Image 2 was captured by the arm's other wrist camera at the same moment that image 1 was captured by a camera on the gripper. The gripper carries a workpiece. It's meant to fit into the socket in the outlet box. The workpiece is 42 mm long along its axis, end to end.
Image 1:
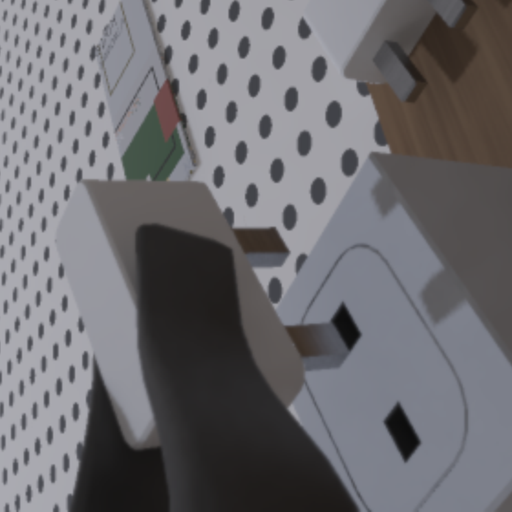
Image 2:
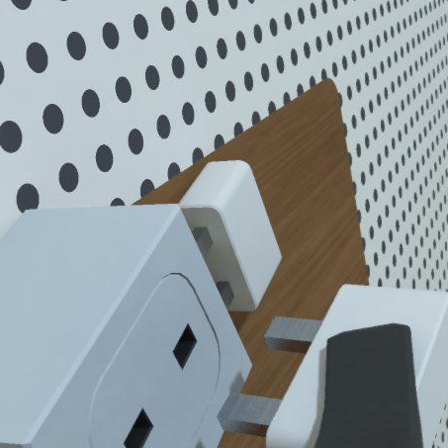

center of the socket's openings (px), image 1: (372, 377)
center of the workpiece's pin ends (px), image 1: (307, 293)
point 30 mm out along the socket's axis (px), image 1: (228, 376)
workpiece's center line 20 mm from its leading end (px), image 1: (215, 298)
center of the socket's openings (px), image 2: (163, 388)
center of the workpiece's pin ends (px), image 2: (248, 369)
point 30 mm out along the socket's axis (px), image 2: (298, 395)
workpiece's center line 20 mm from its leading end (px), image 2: (332, 380)
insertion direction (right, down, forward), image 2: [-0.94, 0.06, 0.34]
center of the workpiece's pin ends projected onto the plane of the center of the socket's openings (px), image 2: (199, 367)
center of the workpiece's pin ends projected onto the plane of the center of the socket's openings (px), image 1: (362, 296)
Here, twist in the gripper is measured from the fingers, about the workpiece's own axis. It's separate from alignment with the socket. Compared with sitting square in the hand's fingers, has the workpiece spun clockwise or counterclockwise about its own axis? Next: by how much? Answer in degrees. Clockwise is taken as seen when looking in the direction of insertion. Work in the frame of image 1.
0 degrees
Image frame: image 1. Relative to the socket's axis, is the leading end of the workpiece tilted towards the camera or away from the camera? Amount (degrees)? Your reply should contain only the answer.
4 degrees away
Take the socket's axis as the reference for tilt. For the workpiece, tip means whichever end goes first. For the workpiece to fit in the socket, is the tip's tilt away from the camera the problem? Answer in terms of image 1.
Yes
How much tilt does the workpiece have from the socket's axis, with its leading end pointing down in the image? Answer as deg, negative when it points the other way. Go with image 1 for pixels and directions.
-4
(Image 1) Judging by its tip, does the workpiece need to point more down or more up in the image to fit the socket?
down
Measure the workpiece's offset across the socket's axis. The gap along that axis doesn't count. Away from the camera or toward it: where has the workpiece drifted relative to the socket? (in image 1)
Away from it
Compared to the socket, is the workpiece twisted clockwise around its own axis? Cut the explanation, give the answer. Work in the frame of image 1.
yes
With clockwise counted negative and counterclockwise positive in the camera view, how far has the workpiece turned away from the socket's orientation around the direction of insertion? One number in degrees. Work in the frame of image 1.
-2°
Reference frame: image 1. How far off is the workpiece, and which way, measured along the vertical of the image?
14.0 mm toward the top
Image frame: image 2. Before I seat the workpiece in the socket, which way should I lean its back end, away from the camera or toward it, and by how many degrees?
Away from the camera, by 4 degrees.
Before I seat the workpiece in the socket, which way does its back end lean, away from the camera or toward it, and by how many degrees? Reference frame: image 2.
Toward the camera, by 4 degrees.
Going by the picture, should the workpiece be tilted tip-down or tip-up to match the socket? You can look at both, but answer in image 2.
tip-down
